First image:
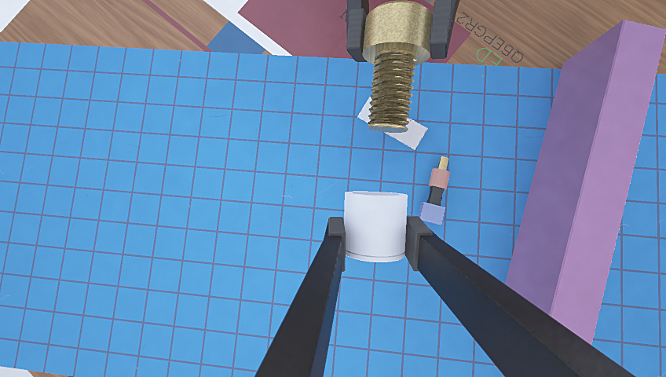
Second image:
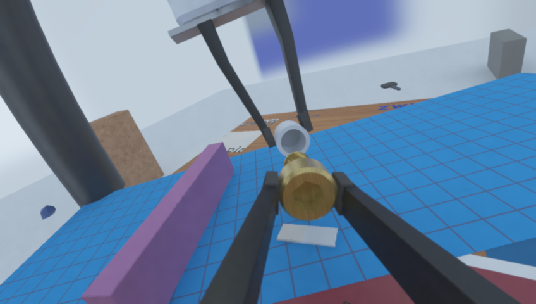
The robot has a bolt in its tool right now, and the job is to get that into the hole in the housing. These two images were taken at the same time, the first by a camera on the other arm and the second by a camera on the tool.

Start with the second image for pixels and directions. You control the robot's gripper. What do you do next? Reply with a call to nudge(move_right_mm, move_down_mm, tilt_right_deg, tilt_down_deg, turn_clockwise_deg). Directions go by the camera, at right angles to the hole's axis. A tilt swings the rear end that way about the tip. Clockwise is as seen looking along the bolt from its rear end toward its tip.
nudge(2.4, -9.5, 4, 0, 0)
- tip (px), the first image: (387, 129)
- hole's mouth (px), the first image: (375, 193)
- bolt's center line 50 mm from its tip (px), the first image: (399, 22)
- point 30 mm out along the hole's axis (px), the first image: (378, 127)
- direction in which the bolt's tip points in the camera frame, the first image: [-0.09, 0.99, 0.07]
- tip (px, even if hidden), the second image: (296, 163)
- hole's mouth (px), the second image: (293, 141)
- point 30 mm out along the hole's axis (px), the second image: (300, 151)
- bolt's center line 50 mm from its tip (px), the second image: (308, 194)
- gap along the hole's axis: 30.2 mm
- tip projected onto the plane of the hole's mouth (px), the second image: (290, 152)
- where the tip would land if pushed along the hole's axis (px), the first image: (384, 192)
